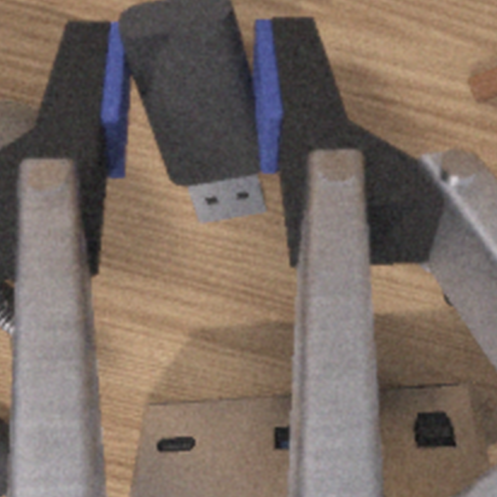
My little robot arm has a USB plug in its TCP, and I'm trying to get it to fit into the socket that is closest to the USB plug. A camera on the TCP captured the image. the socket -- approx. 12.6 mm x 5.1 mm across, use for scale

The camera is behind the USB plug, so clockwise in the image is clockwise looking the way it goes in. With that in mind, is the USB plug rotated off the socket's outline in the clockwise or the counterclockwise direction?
It's rotated off in the counterclockwise direction.

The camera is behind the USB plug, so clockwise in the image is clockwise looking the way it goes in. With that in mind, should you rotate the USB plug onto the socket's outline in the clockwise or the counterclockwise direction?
Rotate it in the clockwise direction.

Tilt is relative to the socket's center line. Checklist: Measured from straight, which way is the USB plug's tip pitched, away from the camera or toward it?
The tip is pitched 6° away from the camera.

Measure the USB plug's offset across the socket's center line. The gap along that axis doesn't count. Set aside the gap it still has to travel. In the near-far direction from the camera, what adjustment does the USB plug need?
Move it farther from the camera.

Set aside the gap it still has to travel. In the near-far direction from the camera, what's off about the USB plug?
It's too near the camera.
